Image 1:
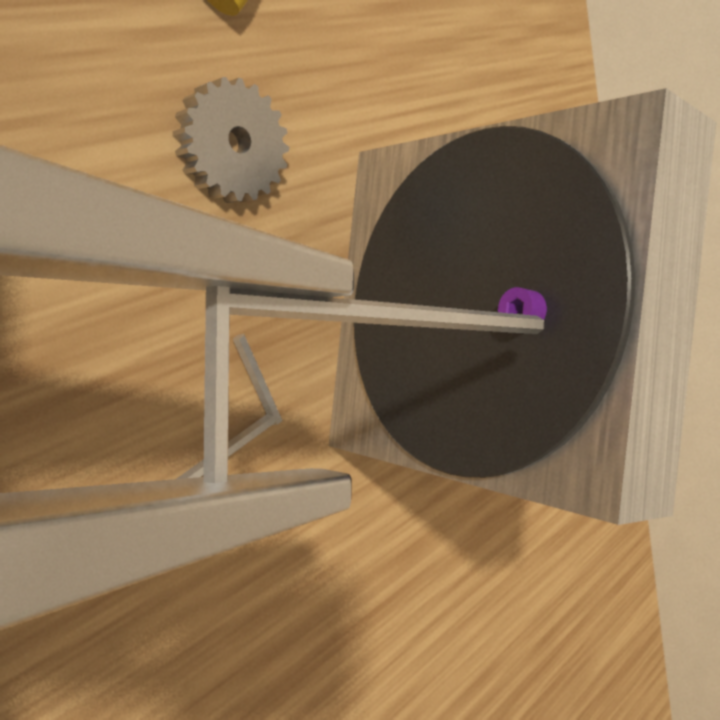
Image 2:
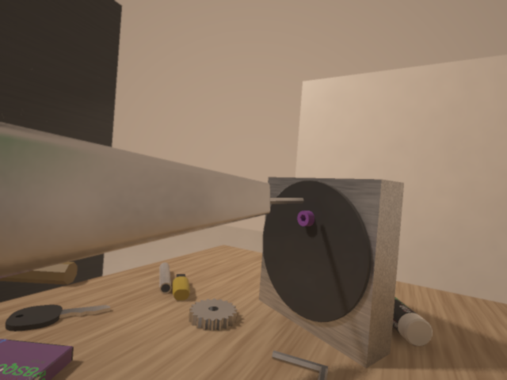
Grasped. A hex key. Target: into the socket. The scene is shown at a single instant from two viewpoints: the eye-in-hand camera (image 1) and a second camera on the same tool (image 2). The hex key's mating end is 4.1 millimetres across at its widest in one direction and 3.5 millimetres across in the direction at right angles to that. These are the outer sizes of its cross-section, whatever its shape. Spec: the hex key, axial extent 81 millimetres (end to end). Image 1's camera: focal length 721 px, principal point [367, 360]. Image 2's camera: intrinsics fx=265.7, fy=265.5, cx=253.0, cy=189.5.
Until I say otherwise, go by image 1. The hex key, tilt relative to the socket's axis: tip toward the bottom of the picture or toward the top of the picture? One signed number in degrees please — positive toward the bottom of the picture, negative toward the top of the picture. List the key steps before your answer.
Tip at [537, 325]
50 mm back along its center line: [364, 311]
If it were straight, that would be at [373, 296]
The difference has a component of 16.4 px toward the bottom of the picture
At about 5.61 px/mm, that's 16.4 / 5.61 = 2.9 mm
Its rear end leans asin(2.9 / 50) = 3° that way, so its tip points toward the top of the picture
So: -3

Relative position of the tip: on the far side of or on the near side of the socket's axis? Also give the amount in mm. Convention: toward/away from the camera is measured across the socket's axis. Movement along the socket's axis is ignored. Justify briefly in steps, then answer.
Image 1: tip at [537, 325], socket at [514, 308]
Image 2: tip at [301, 200], socket at [302, 218]
Let g be the gap along the axis, d the offset away from image 1's camera, and s the offset downward in image 1
s ≈ 2.9 mm
In image 1 it looks -5.8 mm out along the axis: 0.61 g + 0.79 d - 0.01 s = -5.8
In image 2 it looks -11.5 mm across the axis (down is positive): 0.97 d + 0.26 s = -11.5
Solving: g = 6.9 mm, d = -12.6 mm
So: 12.6 mm to the near side

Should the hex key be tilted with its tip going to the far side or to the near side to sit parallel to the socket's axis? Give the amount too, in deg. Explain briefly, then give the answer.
If it were straight, the hex key would be seen about 35° from end-on
It's seen about 37° from end-on
Its rear end leans 37 - 35 = 2° to the far side, so its tip points to the near side
So: 2° to the far side

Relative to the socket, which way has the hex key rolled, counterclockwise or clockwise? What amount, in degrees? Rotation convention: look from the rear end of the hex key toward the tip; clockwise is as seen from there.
5° counterclockwise

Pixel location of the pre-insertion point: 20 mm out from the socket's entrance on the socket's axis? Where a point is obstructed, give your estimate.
[460, 297]

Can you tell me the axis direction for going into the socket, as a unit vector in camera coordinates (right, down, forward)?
[0.74, 0.07, 0.66]

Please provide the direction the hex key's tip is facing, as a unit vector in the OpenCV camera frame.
[0.77, 0.02, 0.63]

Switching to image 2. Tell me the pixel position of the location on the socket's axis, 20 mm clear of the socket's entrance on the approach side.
[280, 218]

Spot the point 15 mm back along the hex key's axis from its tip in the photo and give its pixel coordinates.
[285, 200]

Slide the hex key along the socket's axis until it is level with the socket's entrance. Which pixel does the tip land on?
[309, 200]

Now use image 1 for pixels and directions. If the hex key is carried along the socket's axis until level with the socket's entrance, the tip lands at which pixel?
[555, 328]

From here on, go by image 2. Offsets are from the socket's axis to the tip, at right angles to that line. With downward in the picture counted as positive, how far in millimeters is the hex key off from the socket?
-11.8 mm

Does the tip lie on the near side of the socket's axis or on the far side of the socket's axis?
Near side

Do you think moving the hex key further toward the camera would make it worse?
Yes
